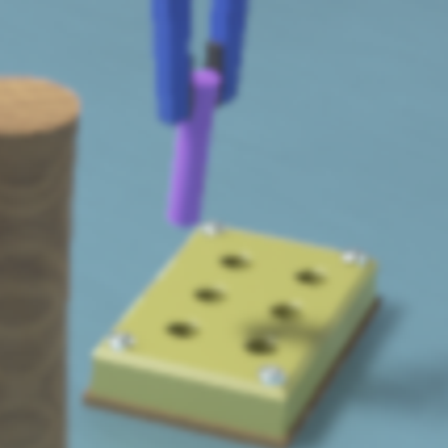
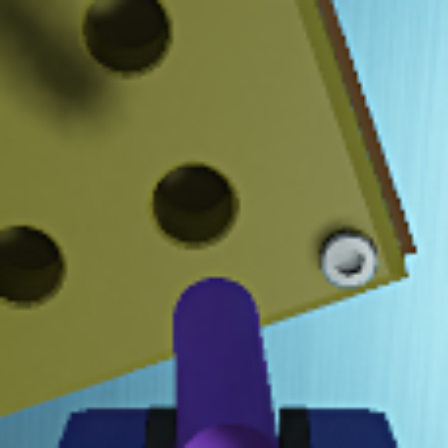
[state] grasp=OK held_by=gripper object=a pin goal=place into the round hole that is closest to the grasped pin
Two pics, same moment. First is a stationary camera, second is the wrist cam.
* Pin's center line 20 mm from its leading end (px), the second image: [222, 391]
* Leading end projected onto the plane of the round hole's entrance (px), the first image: [176, 331]
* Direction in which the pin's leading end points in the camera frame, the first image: [-0.03, 0.83, 0.56]
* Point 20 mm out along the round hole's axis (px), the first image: [188, 257]
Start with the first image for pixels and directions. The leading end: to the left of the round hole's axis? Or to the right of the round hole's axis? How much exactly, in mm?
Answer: 2 mm left
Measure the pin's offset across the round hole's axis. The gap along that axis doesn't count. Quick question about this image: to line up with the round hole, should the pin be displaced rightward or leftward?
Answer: It should be displaced rightward.
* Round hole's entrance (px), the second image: [193, 205]
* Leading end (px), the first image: [184, 219]
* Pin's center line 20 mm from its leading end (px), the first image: [193, 146]
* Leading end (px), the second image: [215, 318]
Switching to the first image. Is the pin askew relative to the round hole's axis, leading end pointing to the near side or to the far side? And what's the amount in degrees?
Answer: 4° to the far side
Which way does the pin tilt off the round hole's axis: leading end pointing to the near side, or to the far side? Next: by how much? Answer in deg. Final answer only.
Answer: 4° to the far side
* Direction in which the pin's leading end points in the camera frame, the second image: [-0.03, -0.34, 0.94]
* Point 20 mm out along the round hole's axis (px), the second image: [192, 272]
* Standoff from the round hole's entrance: 31 mm
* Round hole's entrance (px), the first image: [184, 329]
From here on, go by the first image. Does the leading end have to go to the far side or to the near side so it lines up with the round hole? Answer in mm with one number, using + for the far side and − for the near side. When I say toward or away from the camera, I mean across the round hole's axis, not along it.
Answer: 2
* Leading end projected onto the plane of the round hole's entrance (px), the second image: [214, 208]
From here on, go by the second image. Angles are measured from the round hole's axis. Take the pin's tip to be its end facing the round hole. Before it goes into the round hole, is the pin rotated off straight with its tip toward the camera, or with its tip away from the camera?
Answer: It's rotated with its tip away from the camera.
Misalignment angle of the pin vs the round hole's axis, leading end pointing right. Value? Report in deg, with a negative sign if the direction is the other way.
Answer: -1
